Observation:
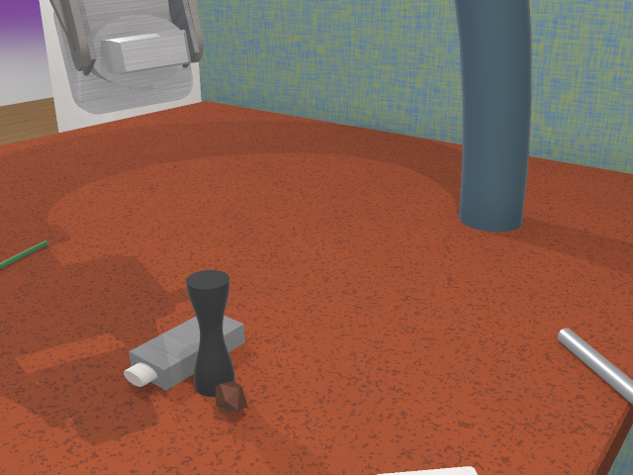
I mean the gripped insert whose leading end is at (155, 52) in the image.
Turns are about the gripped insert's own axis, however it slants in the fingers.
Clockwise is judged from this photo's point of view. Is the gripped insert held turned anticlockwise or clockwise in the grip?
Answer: Anticlockwise
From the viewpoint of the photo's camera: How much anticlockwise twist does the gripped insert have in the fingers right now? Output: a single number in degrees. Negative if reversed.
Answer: 5
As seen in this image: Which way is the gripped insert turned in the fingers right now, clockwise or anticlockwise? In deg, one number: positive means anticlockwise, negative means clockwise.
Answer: 5
